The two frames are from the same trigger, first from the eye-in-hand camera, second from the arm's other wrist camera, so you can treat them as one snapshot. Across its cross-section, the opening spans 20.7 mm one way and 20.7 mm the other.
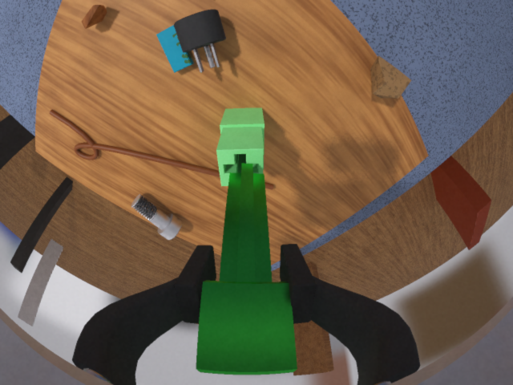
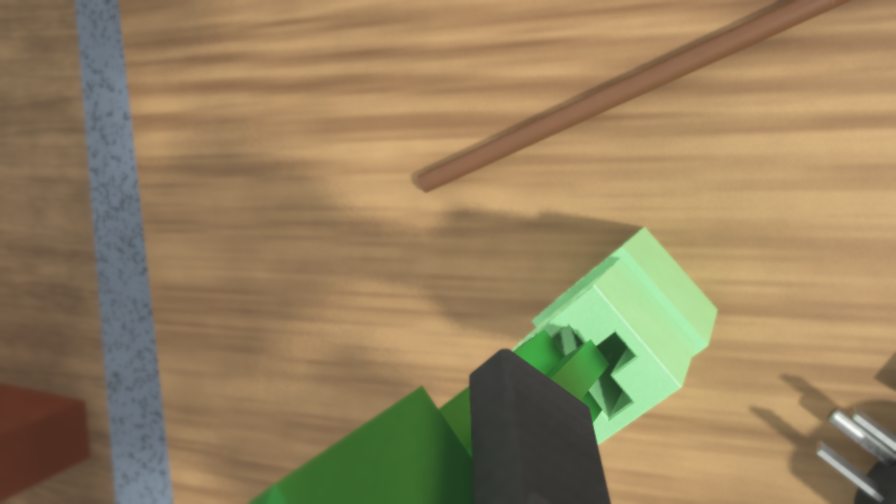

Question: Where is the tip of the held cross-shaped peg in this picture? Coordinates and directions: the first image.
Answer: (246, 177)
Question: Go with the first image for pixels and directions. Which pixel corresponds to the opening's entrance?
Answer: (241, 169)
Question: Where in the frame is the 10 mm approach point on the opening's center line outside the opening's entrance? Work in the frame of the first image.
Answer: (240, 179)
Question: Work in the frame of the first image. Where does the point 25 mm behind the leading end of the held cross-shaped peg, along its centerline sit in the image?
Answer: (246, 208)
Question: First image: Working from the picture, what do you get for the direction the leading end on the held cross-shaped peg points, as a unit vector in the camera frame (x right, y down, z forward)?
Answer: [-0.02, -0.69, 0.72]
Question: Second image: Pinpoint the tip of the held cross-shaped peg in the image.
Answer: (561, 376)
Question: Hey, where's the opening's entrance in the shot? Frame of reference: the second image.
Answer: (587, 372)
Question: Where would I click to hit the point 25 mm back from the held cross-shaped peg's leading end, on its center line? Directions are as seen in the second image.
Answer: (523, 415)
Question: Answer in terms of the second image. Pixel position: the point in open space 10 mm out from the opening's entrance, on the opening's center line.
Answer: (577, 387)
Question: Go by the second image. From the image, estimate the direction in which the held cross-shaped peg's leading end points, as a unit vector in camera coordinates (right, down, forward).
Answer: [0.42, -0.14, 0.90]
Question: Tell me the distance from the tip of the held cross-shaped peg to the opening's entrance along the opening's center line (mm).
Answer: 4
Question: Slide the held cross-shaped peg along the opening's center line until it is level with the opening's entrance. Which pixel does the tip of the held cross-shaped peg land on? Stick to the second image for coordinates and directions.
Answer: (566, 370)
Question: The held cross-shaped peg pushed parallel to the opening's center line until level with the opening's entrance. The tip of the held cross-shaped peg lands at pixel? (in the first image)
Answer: (246, 172)
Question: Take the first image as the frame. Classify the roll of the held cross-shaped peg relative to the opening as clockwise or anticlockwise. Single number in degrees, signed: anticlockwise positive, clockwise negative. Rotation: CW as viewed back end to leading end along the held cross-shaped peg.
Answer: -4
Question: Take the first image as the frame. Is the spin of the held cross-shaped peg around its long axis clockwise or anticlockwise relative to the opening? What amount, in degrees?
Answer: 4° clockwise
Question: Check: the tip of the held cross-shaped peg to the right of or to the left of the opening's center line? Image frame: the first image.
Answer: right
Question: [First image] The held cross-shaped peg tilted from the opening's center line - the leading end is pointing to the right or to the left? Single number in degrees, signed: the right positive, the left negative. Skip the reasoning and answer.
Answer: 0
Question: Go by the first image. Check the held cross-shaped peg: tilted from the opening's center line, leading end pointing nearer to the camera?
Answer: yes
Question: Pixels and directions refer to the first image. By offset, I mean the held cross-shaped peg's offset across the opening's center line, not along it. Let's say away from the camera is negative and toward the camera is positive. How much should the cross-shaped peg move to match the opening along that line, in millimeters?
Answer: +3 mm
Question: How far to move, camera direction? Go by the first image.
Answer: 3 mm toward the camera.
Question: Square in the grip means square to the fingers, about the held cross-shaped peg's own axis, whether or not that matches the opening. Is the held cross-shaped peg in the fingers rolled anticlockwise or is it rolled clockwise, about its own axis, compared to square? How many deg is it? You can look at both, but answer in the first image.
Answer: 4° clockwise
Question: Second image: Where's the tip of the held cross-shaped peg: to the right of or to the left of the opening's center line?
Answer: left
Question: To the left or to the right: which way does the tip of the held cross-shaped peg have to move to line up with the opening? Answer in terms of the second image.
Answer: right
